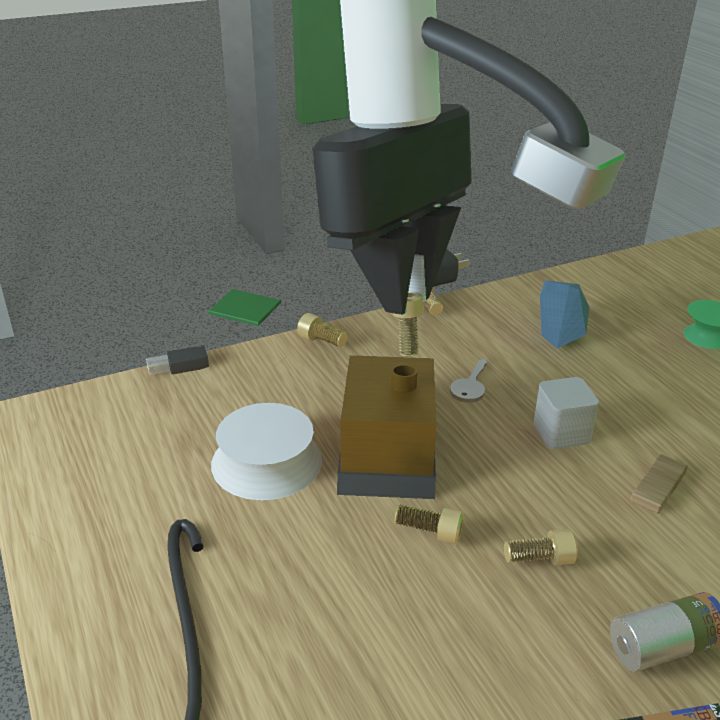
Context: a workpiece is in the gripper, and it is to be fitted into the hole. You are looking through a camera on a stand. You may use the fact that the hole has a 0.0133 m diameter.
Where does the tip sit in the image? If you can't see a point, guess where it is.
(409, 353)
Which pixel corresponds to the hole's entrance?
(404, 370)
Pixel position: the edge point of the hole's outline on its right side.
(415, 371)
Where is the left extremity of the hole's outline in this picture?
(393, 370)
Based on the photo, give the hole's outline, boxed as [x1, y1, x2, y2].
[393, 365, 415, 375]
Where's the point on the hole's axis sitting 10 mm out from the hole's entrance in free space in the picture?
(404, 356)
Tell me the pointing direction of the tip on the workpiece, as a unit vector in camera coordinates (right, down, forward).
[0.05, 0.93, 0.36]
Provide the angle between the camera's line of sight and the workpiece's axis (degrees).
70.0°
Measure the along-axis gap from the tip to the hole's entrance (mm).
9.7 mm
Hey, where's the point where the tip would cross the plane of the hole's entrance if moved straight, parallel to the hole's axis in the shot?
(408, 367)
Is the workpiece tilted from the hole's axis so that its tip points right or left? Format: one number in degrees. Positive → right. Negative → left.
4.3
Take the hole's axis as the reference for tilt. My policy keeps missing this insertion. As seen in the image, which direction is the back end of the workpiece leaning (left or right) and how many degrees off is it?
Left, 4.3 degrees
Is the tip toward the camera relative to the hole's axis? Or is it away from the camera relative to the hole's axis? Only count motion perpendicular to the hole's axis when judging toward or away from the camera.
away
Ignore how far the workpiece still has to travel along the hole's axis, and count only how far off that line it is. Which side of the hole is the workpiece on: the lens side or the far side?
the far side
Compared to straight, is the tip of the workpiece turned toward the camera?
Yes
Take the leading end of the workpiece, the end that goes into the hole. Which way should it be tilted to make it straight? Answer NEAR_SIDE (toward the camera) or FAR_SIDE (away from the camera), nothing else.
FAR_SIDE
